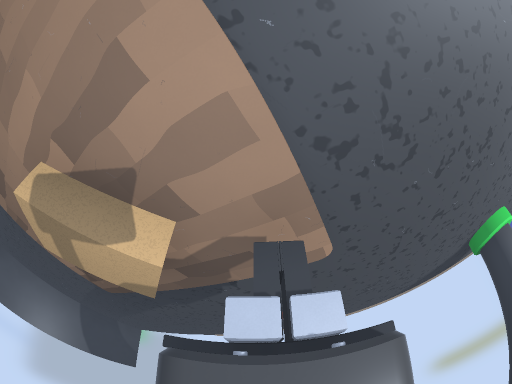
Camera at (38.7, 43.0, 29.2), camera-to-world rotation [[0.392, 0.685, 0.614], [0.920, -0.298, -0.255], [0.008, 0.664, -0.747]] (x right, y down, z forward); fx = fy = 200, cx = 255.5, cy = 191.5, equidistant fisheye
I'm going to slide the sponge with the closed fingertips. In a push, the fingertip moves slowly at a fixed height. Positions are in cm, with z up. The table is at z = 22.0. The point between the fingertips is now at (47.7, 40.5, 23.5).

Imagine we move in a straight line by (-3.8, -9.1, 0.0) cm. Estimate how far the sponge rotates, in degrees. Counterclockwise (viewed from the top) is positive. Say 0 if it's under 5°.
0

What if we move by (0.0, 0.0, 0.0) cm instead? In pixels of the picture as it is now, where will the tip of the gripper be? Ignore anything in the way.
(277, 249)

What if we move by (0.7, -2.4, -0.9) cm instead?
(244, 251)

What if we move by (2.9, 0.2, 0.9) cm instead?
(296, 282)

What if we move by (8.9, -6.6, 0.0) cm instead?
(242, 304)

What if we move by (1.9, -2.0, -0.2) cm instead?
(256, 268)
